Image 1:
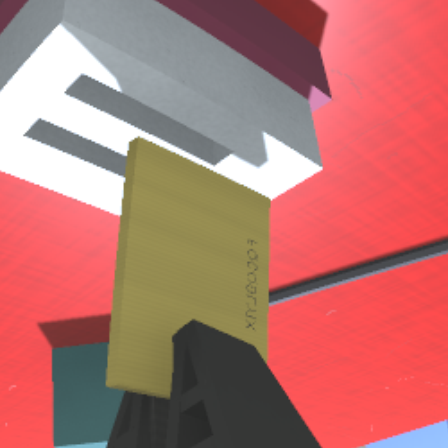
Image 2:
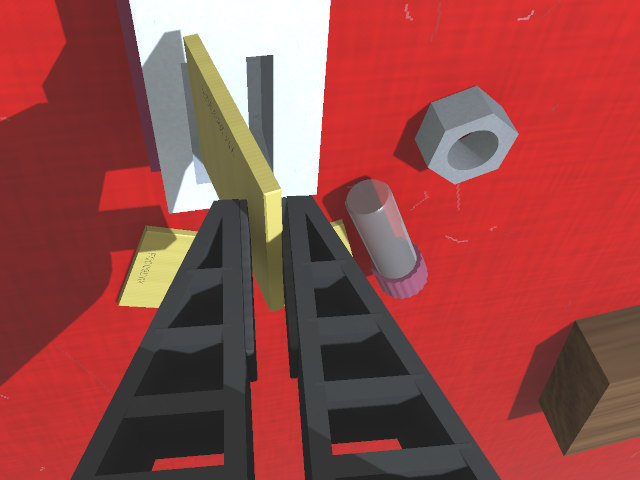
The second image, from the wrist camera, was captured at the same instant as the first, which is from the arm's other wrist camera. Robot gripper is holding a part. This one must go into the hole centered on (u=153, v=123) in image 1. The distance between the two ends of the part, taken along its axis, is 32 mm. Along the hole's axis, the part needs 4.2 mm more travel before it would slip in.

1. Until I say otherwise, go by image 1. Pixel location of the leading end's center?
(204, 170)
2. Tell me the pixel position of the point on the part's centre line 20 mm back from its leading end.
(196, 308)
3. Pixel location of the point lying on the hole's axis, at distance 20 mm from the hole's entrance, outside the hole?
(159, 249)
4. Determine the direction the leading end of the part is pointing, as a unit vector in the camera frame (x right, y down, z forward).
[0.02, -0.98, 0.21]
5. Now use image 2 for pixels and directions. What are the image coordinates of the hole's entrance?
(202, 128)
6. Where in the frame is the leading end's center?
(199, 102)
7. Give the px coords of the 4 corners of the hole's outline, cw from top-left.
(180, 63), (209, 60), (220, 181), (196, 184)
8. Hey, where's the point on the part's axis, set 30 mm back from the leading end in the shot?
(270, 246)
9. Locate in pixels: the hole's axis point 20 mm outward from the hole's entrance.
(217, 217)
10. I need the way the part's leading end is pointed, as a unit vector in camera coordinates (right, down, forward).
[-0.40, -0.72, 0.57]
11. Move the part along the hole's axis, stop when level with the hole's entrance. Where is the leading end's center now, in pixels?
(196, 85)
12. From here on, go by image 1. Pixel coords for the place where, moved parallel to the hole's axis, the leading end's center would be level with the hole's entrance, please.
(202, 147)
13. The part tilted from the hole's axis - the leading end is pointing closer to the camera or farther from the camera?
closer
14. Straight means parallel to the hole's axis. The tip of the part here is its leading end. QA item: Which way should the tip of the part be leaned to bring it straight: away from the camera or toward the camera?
The tip should be leaned 8° away from the camera.
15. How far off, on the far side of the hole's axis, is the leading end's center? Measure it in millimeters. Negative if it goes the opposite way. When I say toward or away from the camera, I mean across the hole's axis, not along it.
+6
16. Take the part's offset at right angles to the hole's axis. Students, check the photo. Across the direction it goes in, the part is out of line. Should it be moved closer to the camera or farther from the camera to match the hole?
Closer
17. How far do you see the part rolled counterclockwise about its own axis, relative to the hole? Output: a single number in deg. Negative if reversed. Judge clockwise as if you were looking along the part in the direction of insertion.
+2
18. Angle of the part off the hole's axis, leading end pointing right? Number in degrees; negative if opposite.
+7
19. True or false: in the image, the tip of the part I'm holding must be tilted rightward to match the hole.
False
